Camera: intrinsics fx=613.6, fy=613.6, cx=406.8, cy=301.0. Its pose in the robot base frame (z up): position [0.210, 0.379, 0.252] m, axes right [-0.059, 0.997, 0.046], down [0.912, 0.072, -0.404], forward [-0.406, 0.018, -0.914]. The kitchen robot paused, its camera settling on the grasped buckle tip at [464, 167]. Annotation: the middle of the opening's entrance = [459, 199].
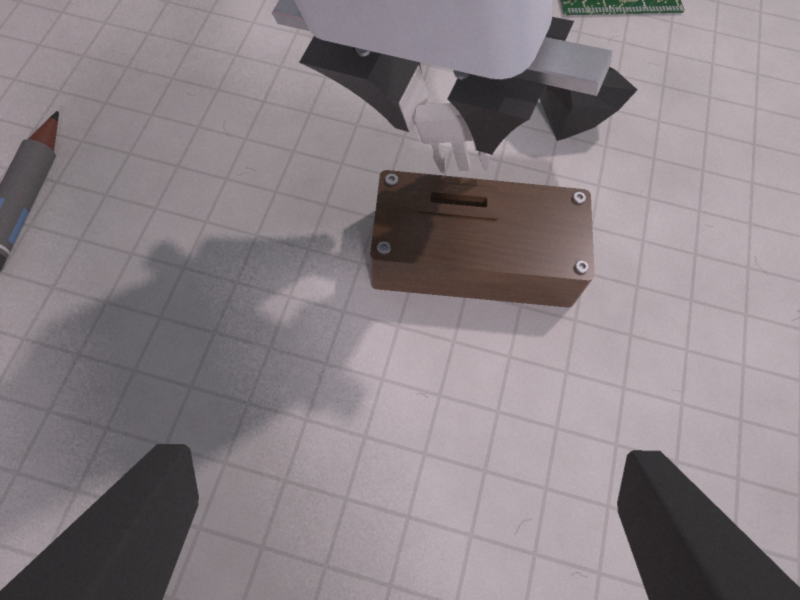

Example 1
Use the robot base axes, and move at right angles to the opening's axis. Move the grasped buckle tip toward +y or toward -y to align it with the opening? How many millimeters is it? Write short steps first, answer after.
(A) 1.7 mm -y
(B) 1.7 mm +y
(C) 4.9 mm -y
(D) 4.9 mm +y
Move to the right ≈ 0.6 mm, along [0.16, 0.99, 0.00]
Move further from the camera ≈ -14.4 mm, along [-0.99, 0.16, 0.00]
y: 0.6 × 0.99 + -14.4 × 0.16 = -1.7 mm
Final answer: A
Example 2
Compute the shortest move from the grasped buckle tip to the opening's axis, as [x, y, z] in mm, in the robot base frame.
[14.4, -1.7, 0.0]
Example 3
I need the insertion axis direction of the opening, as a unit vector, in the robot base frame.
[0.00, 0.00, -1.00]
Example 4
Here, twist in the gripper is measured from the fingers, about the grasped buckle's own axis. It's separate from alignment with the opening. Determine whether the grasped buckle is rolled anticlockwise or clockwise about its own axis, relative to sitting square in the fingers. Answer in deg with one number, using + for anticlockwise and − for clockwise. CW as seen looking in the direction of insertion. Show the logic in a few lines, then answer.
Across its leading end, its midline runs from [440, 168] to [489, 165]
Square in the fingers, that would run from [442, 160] to [487, 173]
So it's rolled about 21° anticlockwise
Final answer: 21
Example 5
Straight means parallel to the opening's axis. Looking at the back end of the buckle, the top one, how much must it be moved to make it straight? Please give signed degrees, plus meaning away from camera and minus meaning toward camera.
+8°
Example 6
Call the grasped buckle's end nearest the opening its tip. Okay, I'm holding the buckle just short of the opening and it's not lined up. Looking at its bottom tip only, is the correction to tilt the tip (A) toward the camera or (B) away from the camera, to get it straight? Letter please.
A
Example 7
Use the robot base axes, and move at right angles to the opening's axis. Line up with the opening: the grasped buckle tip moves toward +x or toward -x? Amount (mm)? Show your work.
Move to the right ≈ 0.6 mm, along [0.16, 0.99, 0.00]
Move further from the camera ≈ -14.4 mm, along [-0.99, 0.16, 0.00]
x: 0.6 × 0.16 + -14.4 × -0.99 = 14.4 mm
Final answer: +x, 14.4 mm
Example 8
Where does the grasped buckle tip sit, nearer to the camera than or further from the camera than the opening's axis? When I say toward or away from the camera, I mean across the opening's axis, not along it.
further
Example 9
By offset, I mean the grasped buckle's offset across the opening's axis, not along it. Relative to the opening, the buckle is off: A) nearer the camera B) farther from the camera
B
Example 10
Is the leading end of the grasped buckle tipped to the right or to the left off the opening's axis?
right
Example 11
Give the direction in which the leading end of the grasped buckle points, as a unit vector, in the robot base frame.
[-0.09, 0.27, -0.96]
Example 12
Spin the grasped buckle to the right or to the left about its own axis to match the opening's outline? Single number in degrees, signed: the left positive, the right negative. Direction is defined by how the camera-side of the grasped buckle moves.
0
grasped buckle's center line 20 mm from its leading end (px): [457, 140]
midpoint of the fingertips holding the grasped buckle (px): [451, 123]
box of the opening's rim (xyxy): [430, 191, 487, 207]
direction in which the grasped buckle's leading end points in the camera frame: [0.23, 0.33, 0.92]
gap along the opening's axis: 3.8 mm
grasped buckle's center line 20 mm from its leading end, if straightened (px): [471, 137]
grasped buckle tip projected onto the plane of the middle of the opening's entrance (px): [463, 172]
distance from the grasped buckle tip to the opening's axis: 14.5 mm
